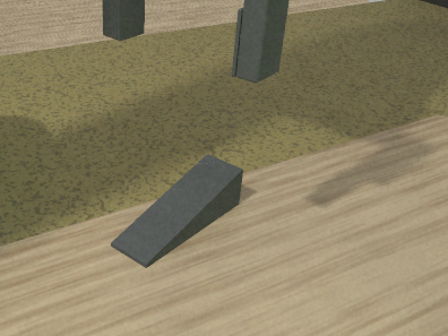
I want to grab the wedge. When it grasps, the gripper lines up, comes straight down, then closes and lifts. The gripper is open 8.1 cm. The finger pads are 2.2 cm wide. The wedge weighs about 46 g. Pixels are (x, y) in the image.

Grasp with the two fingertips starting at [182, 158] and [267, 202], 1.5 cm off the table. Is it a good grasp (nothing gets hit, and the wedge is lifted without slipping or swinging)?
Yes
